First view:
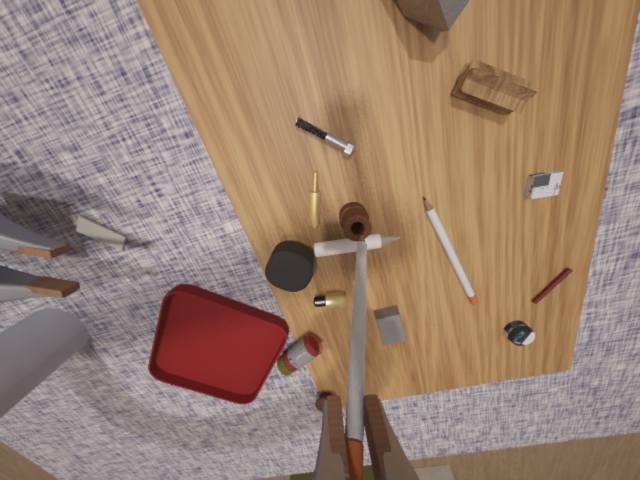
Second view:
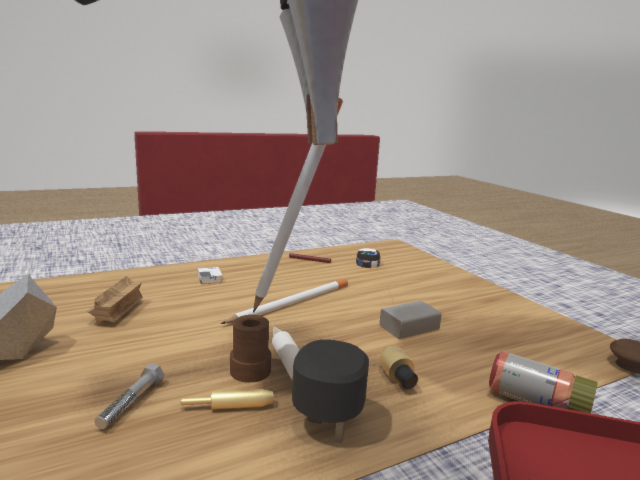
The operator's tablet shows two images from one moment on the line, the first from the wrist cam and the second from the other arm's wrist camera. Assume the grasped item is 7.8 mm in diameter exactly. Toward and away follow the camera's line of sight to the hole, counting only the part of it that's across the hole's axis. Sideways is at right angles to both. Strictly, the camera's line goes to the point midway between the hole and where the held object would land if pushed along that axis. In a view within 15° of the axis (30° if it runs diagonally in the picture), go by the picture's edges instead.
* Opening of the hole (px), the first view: [357, 228]
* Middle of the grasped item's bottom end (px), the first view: [362, 233]
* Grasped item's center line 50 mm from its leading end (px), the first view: [360, 279]
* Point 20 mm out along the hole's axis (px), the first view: [360, 238]
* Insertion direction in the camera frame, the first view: [0.02, -0.41, 0.91]
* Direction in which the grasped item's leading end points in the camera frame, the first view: [0.16, -0.65, 0.74]
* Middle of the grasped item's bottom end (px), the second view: [253, 312]
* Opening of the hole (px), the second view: [251, 322]
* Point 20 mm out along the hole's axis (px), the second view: [251, 294]
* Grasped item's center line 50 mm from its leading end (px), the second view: [278, 248]
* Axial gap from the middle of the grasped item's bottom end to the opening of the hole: 5.4 mm
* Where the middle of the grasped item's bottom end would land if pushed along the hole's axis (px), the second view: [253, 319]
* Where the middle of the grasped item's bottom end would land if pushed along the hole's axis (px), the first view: [361, 230]
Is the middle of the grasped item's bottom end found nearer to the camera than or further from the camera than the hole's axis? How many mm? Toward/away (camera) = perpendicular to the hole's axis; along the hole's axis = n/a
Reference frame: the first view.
Further, 2.9 mm
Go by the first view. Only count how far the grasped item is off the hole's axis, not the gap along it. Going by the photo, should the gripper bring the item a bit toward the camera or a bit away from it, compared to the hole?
A bit toward the camera, 2.9 mm.
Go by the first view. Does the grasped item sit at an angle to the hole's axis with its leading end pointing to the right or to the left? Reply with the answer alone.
Right
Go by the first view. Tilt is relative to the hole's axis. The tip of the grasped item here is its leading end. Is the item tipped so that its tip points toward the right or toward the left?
Its tip points toward the right.
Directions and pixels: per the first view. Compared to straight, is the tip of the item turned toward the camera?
Yes
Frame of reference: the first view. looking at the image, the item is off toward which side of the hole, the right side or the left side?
the right side
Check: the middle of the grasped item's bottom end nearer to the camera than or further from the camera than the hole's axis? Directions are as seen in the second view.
Further
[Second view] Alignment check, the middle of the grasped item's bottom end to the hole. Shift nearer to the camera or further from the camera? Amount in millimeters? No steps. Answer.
Nearer, 3.5 mm
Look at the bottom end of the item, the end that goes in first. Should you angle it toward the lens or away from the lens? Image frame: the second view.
toward
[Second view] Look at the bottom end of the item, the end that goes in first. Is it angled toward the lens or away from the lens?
away
